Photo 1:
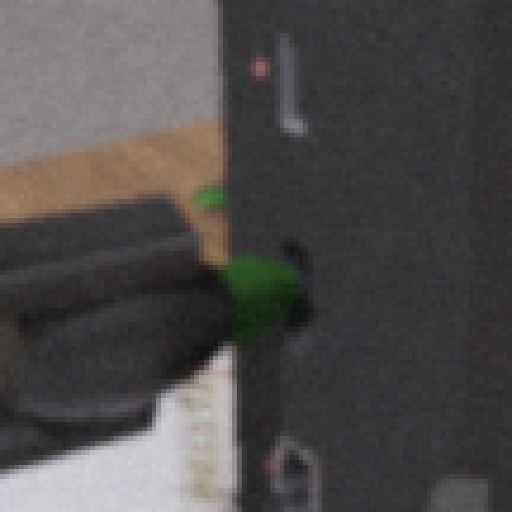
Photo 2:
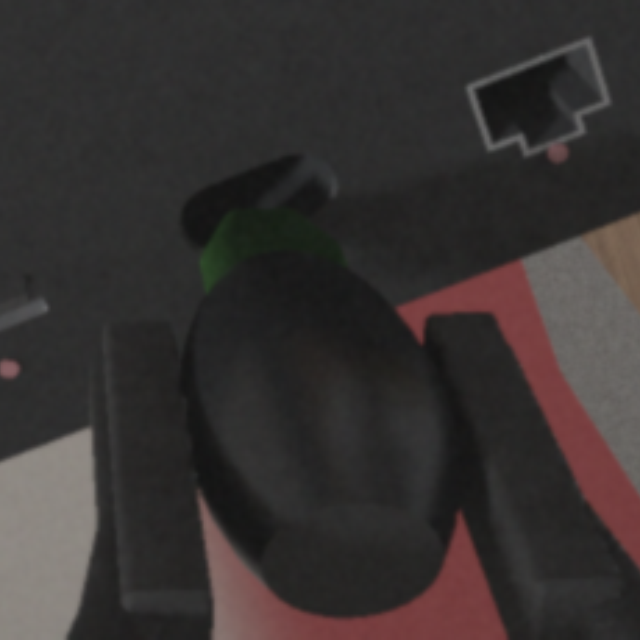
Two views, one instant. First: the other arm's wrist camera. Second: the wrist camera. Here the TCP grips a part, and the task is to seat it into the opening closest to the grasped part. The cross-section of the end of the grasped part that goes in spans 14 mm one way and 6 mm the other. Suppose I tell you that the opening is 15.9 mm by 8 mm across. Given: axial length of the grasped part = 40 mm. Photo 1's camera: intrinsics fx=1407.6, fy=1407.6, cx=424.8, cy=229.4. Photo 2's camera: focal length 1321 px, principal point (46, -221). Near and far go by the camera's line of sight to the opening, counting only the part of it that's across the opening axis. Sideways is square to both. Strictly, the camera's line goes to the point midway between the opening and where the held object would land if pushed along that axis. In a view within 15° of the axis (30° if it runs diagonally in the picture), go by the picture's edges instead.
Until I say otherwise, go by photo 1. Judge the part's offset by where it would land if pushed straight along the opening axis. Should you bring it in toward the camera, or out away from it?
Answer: In toward the camera
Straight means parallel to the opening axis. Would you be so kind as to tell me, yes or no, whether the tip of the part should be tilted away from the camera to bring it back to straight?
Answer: No
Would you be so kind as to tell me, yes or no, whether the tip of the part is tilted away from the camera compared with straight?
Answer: Yes
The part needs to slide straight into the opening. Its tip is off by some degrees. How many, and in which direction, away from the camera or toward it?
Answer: 2 degrees, away from the camera.
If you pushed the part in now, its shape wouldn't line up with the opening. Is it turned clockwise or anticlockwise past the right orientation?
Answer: It's turned clockwise past it.
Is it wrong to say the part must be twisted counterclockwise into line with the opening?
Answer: No
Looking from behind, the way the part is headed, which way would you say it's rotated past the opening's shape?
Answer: Clockwise.
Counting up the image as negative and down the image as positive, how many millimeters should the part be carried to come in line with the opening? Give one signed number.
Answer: +1.2 mm
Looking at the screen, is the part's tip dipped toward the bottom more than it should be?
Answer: Yes
